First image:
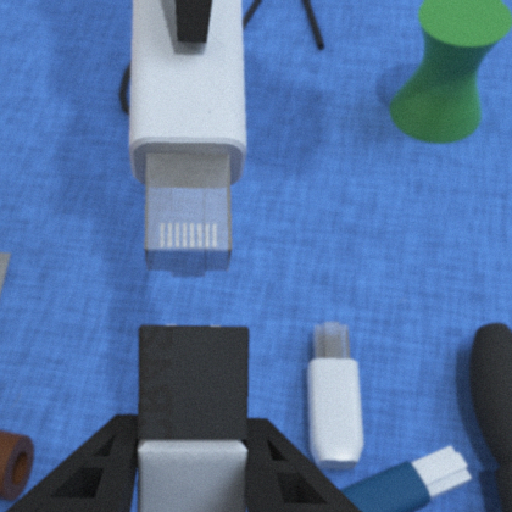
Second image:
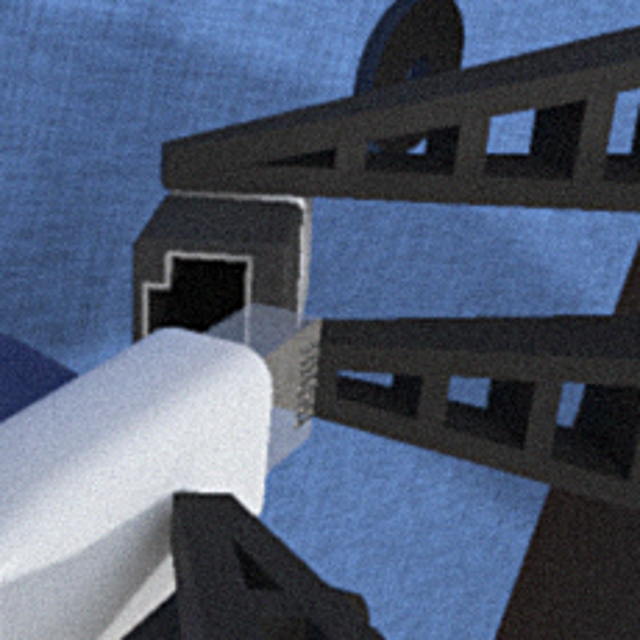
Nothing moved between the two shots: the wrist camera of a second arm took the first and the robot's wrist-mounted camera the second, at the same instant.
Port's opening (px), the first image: [192, 325]
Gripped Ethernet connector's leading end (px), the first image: [188, 261]
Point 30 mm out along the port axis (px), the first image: [194, 123]
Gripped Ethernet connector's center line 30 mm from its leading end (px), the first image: [187, 80]
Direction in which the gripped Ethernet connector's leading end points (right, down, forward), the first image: [0.01, 0.96, -0.29]
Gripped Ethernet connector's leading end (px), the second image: [283, 368]
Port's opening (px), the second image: [207, 319]
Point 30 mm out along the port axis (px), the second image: [150, 446]
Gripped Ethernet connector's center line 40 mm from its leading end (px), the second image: [35, 550]
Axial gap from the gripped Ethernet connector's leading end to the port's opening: 8.7 mm
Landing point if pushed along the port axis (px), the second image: [292, 335]
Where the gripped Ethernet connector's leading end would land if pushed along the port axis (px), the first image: [187, 325]
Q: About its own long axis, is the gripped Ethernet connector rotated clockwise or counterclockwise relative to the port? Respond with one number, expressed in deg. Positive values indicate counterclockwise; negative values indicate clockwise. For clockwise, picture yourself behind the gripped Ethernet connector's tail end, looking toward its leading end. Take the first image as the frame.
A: -2
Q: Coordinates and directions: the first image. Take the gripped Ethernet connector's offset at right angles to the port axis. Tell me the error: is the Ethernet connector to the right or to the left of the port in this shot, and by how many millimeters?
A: To the left, 0.7 millimeters
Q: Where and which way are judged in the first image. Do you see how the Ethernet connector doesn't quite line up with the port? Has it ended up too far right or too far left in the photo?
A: It's ended up too far left.
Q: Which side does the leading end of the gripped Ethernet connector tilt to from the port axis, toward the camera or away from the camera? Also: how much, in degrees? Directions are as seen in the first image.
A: Toward, 20°
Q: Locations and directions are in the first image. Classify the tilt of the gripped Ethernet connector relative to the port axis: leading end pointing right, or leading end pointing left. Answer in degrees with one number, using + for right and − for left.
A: 1
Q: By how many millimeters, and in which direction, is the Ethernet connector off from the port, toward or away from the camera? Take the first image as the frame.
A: 8.4 mm toward the camera
